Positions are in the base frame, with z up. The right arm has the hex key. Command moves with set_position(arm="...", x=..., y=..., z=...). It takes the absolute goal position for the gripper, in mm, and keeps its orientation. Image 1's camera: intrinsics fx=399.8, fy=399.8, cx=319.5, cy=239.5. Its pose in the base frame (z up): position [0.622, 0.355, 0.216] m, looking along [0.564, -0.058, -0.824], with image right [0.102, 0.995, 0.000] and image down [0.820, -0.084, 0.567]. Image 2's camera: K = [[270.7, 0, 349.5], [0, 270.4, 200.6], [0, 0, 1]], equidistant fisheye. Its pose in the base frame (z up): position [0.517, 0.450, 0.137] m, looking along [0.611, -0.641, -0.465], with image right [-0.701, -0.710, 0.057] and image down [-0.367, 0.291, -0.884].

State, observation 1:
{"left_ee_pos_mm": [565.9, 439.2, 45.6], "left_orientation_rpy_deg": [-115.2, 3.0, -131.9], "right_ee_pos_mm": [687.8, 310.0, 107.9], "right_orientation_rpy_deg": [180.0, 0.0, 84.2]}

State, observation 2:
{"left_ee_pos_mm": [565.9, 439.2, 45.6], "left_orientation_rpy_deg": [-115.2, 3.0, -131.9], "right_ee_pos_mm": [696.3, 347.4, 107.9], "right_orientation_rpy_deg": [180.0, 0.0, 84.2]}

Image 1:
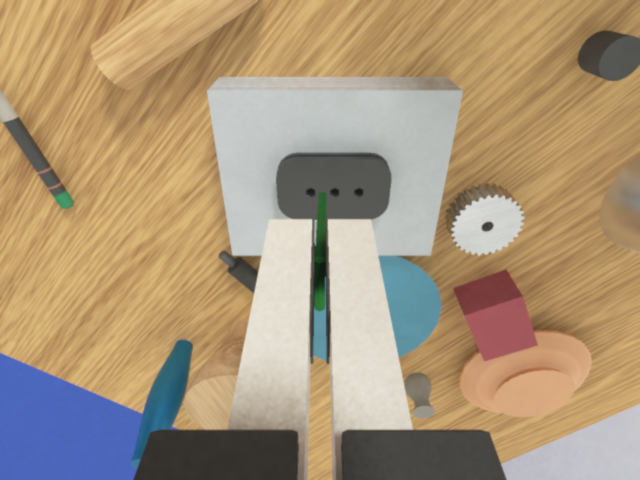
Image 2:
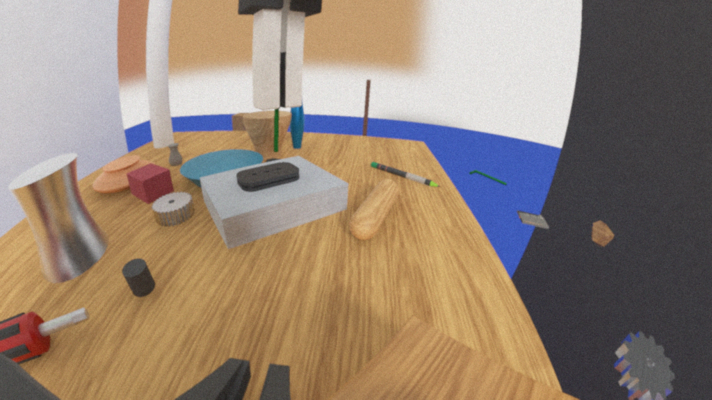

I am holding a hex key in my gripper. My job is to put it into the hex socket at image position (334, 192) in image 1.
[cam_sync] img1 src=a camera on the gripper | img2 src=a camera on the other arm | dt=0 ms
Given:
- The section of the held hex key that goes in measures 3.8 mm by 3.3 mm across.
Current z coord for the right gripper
107.9 mm
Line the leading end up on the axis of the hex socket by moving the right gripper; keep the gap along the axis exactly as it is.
set_position(arm="right", x=705.3, y=352.2, z=107.9)
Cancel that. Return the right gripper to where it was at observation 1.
set_position(arm="right", x=687.8, y=310.0, z=107.9)
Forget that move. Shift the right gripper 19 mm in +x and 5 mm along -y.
set_position(arm="right", x=715.3, y=342.4, z=107.9)
